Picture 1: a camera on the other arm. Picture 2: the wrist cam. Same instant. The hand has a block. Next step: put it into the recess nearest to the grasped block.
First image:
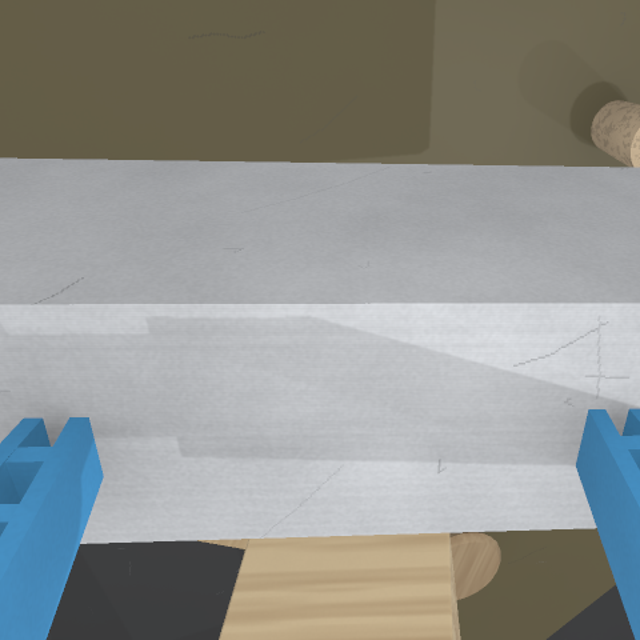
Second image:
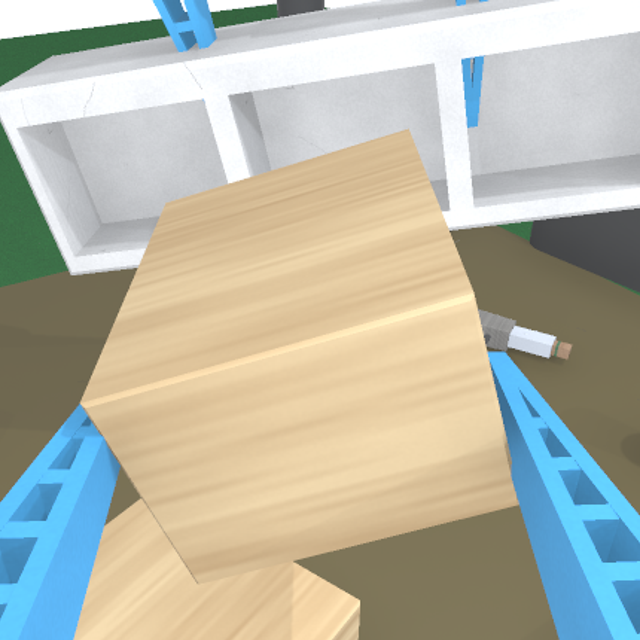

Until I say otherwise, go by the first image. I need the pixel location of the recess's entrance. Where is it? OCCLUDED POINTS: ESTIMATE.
[346, 421]

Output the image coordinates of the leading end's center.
[339, 585]

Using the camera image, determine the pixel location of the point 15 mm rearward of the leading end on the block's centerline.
[348, 621]

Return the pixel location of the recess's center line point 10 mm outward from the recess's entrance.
[346, 456]

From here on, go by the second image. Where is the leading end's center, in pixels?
[314, 246]

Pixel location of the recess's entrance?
[343, 155]

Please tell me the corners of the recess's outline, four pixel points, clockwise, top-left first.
[227, 95], [434, 63], [450, 210], [265, 233]

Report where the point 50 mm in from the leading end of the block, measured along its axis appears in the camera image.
[316, 357]

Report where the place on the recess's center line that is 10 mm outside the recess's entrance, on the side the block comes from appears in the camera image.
[339, 167]

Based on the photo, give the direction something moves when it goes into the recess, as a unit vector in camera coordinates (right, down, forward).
[0.07, -0.60, 0.80]

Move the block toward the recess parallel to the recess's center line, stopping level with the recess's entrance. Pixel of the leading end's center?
[338, 161]

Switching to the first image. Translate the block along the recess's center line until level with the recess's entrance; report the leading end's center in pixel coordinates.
[338, 416]

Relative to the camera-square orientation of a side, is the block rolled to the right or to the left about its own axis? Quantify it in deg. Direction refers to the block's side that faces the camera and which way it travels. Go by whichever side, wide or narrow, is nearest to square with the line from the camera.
left, 18 degrees

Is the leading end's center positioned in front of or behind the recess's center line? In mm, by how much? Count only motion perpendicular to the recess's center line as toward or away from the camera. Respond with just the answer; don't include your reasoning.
behind, 2 mm

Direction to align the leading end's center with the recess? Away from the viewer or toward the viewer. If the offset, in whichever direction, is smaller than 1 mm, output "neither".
toward

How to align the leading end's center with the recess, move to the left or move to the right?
right

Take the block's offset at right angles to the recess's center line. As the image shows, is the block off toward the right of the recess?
No

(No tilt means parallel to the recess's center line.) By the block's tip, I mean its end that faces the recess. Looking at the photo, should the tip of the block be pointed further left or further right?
It should be pointed further right.

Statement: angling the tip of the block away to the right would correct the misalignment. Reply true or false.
true

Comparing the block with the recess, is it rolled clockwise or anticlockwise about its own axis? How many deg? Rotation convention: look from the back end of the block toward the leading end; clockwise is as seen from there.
anticlockwise, 6 degrees

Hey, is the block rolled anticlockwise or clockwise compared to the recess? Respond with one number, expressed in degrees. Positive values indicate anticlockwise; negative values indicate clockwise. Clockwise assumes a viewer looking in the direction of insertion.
6

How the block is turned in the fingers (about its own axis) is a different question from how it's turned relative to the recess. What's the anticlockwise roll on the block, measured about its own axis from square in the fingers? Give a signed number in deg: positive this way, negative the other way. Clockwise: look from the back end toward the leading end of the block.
17

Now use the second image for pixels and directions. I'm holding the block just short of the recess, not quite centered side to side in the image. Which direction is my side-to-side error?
Leftward.

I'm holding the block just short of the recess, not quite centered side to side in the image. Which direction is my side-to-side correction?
Rightward.

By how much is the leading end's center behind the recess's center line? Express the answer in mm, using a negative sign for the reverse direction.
3

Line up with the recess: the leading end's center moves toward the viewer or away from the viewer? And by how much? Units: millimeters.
toward, 3 mm
